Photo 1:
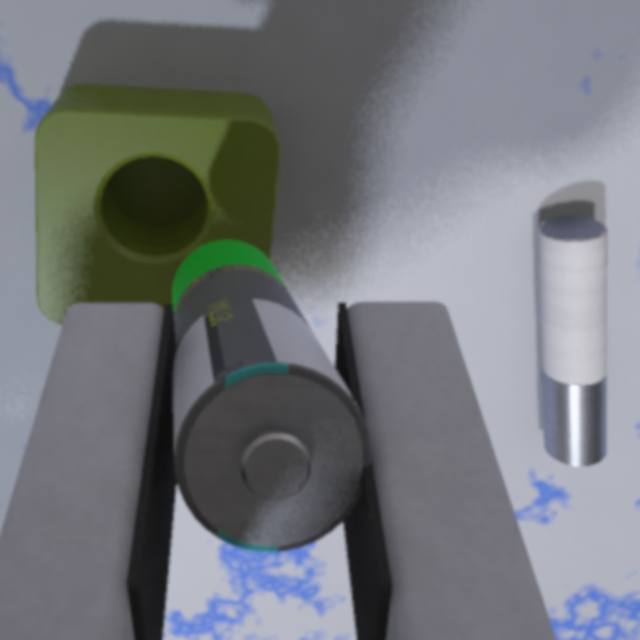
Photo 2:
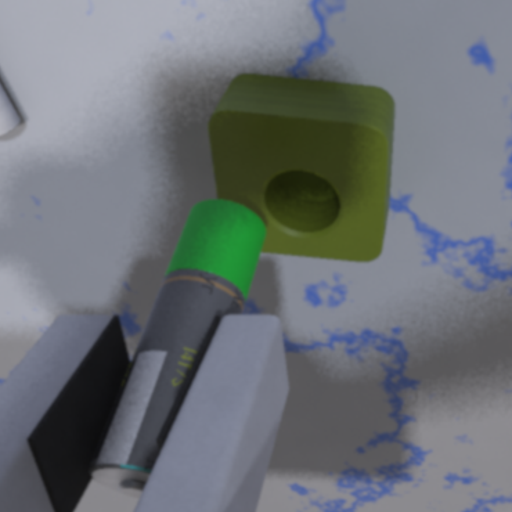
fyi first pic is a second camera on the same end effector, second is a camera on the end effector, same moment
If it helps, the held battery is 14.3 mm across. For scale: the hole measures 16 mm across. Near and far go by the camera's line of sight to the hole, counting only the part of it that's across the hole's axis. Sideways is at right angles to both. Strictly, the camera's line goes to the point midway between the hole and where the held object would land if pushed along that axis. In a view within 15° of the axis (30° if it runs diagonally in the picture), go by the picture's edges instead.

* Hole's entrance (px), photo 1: (154, 209)
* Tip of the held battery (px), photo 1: (226, 292)
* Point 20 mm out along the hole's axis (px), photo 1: (143, 268)
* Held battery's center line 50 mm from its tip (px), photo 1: (274, 460)
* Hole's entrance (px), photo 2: (301, 204)
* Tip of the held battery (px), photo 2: (228, 223)
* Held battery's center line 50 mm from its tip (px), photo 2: (137, 484)
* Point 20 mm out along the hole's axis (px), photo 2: (282, 266)
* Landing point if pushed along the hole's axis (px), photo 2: (248, 178)
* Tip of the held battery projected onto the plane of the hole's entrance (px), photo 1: (224, 245)

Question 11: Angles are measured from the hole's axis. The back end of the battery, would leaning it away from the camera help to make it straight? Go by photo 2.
No

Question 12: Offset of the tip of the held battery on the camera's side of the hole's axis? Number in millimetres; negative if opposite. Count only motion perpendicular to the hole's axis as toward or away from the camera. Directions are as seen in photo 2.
1

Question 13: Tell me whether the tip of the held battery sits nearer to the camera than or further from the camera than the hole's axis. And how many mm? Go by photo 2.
Nearer, 1 mm

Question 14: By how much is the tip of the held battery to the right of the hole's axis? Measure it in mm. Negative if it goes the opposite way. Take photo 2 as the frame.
-12

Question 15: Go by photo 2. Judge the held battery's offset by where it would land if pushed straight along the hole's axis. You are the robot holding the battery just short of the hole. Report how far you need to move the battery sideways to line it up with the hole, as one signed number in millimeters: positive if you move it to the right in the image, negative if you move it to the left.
+12 mm

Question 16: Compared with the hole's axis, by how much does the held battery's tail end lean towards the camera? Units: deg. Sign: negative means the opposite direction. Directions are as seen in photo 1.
13

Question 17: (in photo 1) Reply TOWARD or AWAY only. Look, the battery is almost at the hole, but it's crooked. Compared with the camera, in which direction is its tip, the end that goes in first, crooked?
AWAY
